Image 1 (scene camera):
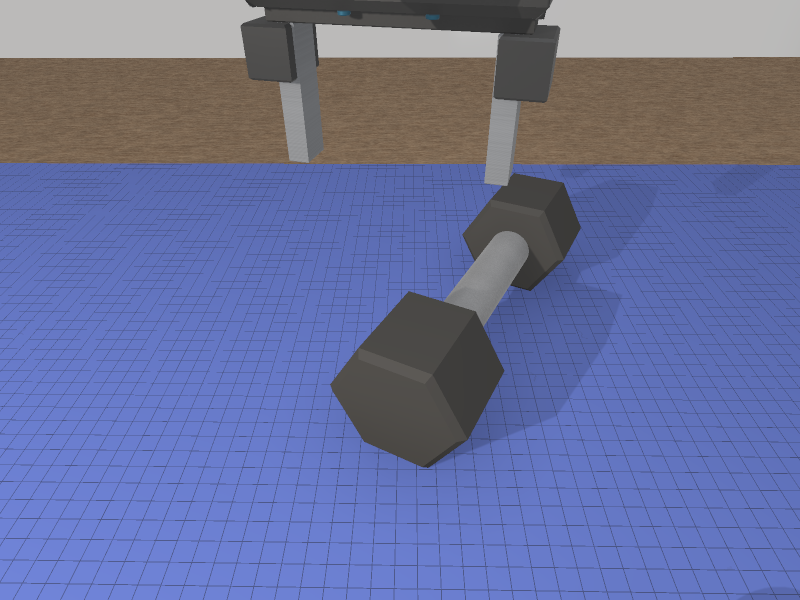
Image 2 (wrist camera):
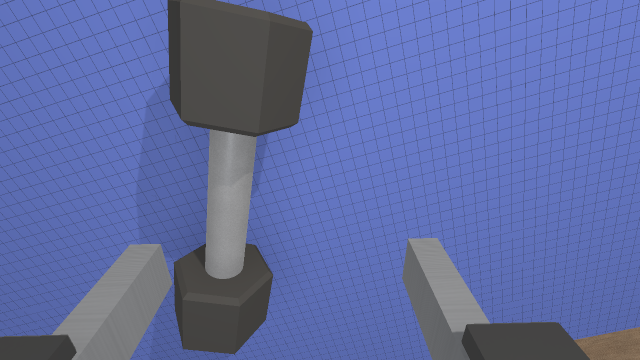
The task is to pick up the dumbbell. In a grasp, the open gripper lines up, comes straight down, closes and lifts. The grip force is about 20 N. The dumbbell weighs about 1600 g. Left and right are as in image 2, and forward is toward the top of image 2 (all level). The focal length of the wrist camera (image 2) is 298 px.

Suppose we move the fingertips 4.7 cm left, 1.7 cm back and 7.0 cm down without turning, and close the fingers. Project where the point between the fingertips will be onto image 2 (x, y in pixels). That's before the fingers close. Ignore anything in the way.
[215, 203]

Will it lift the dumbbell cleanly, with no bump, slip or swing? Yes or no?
No

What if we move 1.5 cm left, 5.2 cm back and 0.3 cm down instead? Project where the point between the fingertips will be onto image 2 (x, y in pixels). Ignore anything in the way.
[257, 350]
